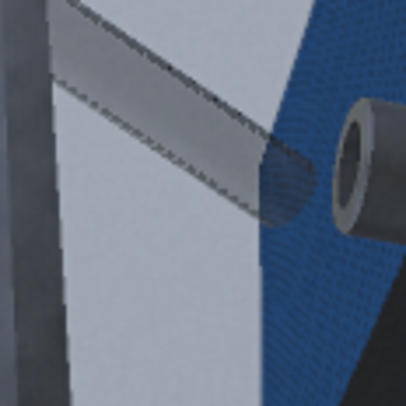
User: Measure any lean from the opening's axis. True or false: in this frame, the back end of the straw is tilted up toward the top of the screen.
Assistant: True

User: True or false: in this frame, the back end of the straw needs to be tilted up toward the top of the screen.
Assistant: False

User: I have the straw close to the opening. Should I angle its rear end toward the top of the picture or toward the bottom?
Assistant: Bottom

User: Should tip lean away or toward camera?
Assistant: toward

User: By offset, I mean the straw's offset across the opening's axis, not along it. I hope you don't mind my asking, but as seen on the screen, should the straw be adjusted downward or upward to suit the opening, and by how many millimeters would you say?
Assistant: Upward, 3 mm

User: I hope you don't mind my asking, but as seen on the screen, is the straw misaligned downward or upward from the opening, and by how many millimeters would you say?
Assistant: Downward, 3 mm

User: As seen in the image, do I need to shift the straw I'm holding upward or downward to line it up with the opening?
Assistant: upward

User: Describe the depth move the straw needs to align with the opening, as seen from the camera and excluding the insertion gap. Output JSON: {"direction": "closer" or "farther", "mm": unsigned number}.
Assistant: {"direction": "closer", "mm": 3}

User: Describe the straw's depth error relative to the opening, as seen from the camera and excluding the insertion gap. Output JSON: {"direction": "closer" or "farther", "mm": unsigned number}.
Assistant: {"direction": "farther", "mm": 3}
